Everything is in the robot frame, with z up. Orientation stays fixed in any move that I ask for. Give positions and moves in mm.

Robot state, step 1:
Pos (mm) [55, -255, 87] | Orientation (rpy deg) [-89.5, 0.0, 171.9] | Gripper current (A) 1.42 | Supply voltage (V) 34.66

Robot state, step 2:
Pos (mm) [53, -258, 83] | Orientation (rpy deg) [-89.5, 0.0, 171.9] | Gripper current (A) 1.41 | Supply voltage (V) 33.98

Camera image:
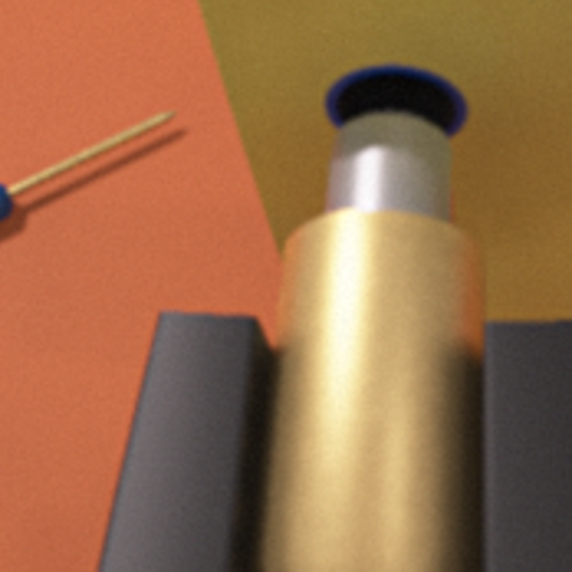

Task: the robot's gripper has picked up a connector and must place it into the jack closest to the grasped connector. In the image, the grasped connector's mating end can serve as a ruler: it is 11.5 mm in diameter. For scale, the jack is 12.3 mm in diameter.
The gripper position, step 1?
[55, -255, 87]

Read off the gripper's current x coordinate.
53
